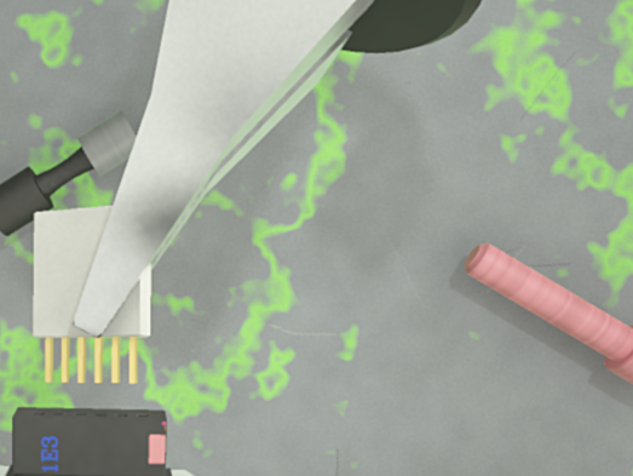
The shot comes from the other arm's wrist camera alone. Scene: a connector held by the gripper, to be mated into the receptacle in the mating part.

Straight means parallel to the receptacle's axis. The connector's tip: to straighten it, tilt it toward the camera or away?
Away, by 11°.

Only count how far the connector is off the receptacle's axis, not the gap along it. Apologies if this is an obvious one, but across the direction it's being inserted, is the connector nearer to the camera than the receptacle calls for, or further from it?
further

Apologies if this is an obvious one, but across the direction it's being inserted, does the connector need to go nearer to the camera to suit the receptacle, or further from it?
nearer

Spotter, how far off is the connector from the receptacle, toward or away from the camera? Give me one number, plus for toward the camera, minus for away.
-14.9 mm
